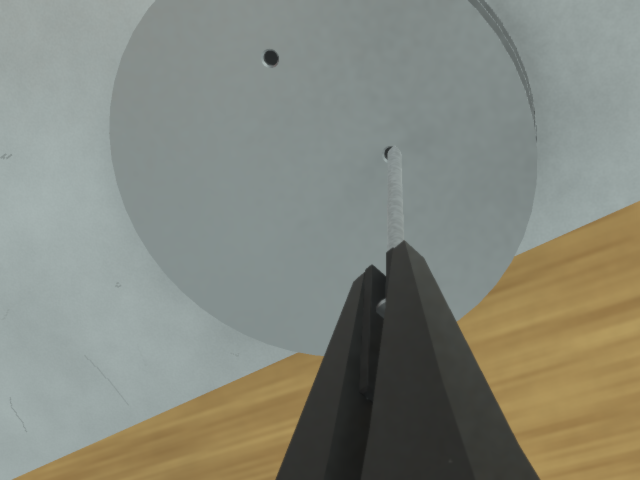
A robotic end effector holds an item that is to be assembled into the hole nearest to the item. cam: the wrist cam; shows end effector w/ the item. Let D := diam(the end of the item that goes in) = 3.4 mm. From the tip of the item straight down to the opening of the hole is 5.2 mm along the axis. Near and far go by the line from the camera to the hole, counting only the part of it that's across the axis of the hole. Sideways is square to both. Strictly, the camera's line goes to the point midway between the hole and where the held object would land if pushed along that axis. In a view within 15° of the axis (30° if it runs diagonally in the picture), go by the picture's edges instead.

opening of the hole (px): [391, 154]
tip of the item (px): [394, 146]
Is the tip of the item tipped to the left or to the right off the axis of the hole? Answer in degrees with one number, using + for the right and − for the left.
-11.1
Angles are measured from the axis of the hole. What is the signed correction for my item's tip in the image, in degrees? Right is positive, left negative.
11.1°
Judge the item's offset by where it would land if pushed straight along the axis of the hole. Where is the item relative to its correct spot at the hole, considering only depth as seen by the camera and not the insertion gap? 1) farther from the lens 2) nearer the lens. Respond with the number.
2
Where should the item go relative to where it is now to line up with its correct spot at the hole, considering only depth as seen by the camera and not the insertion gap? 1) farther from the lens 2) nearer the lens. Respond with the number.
1
